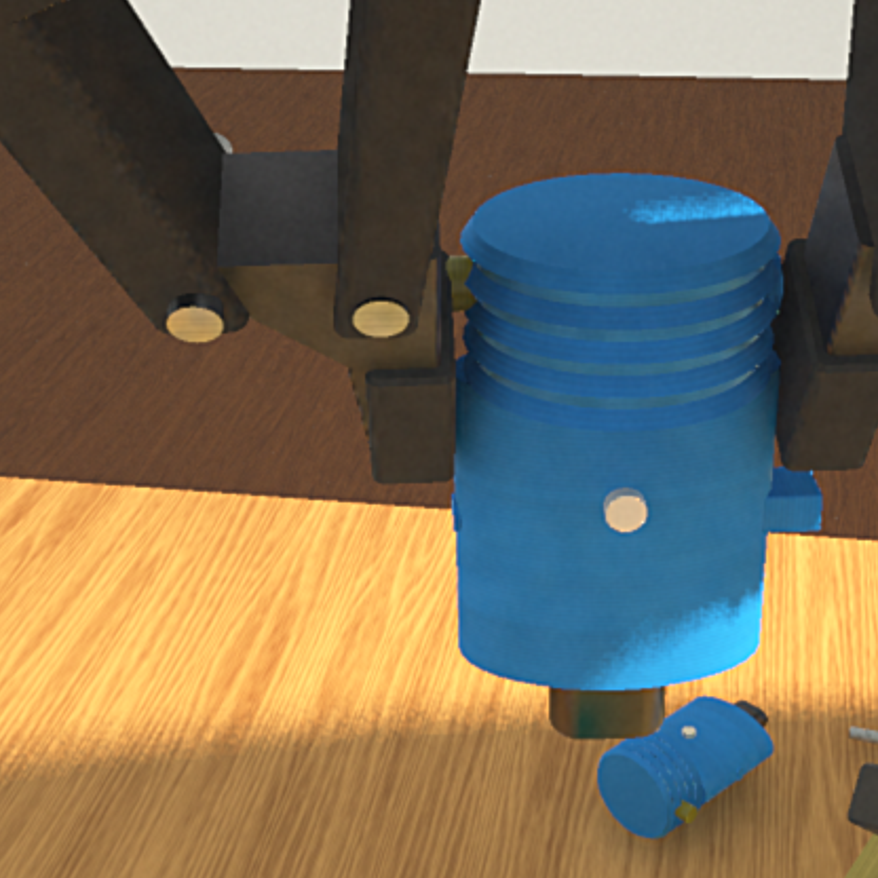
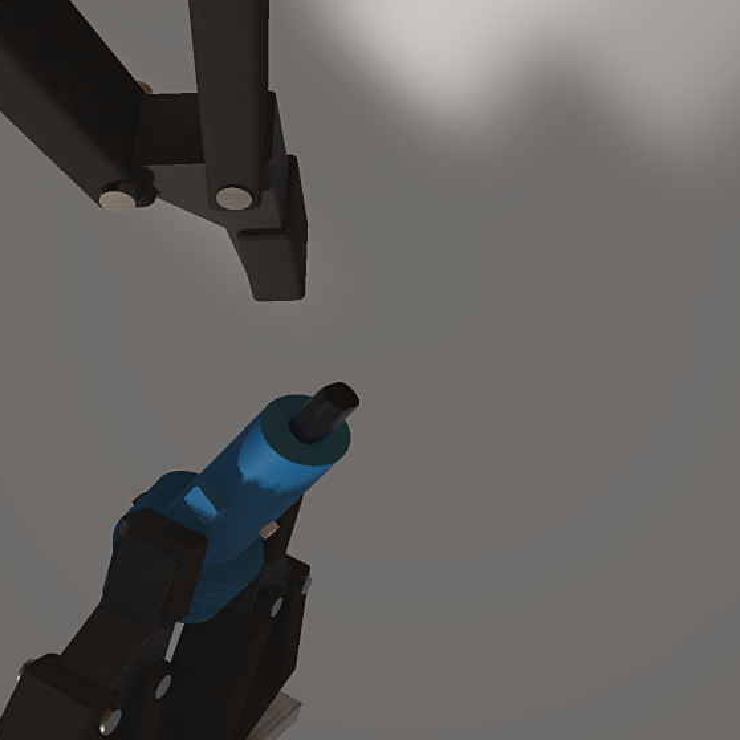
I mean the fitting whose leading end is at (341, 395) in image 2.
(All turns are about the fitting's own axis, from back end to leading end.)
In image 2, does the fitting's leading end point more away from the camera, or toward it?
toward

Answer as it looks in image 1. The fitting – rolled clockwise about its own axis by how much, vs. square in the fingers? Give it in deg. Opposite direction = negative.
0
